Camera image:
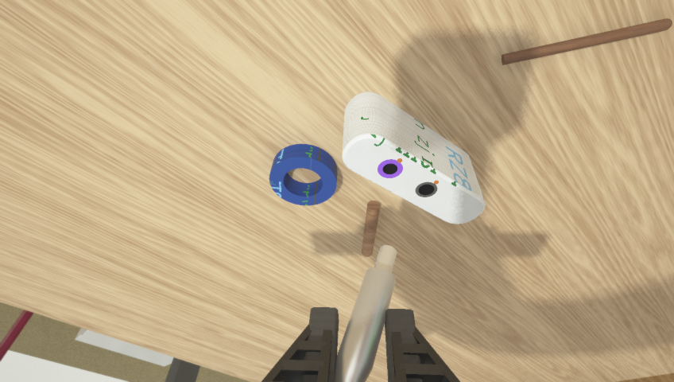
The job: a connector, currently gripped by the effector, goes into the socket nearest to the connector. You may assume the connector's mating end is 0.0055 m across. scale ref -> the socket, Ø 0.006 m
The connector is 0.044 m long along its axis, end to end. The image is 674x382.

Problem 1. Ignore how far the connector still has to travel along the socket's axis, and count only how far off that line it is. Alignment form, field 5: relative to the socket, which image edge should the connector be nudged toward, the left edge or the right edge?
Right edge
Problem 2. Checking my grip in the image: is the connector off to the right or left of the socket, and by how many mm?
Left, 2.6 mm
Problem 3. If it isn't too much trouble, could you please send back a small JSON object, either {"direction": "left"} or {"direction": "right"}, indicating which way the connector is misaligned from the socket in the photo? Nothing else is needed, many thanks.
{"direction": "left"}
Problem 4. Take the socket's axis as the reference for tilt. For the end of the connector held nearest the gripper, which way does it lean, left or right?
left
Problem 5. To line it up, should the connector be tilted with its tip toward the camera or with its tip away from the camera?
Tilt it 4° with its tip toward the camera.
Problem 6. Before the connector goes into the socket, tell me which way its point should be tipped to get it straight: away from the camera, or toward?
Toward
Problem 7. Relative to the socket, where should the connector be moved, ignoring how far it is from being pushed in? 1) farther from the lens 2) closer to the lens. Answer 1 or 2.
1
